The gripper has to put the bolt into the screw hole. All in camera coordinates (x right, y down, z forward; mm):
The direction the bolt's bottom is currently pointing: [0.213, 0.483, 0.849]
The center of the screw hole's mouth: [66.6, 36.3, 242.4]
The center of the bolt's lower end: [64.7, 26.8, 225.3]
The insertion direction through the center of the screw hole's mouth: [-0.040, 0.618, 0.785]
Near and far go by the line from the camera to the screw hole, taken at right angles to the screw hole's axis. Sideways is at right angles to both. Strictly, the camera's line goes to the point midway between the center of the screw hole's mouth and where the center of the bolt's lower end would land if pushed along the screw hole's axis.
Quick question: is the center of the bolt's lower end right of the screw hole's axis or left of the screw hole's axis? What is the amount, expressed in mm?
left, 1 mm
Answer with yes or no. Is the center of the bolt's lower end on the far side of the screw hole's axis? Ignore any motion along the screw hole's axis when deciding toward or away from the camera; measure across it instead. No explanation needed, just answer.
no
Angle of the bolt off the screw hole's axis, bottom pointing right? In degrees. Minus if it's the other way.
8
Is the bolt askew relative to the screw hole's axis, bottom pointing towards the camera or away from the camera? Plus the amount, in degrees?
away, 15 degrees
